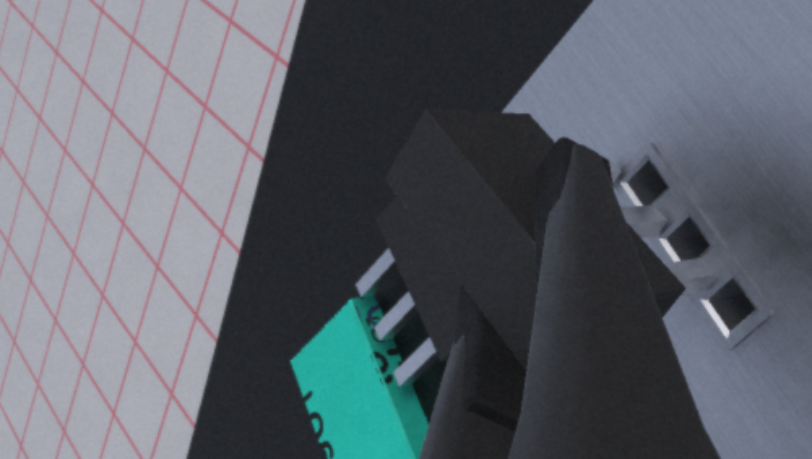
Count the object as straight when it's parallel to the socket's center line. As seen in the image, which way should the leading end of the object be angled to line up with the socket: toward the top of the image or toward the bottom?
bottom
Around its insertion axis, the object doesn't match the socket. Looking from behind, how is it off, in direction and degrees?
Counter-clockwise by 8°
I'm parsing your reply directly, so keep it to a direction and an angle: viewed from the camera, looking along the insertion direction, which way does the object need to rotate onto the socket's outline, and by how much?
clockwise 8°
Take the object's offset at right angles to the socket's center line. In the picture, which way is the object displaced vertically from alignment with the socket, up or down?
Up
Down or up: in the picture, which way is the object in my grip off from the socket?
up
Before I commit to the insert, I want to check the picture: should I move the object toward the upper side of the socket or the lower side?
Move it toward the lower side in the picture.
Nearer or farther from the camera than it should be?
farther
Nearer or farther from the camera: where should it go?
nearer
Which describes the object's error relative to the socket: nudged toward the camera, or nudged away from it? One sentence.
It's nudged away from the camera.
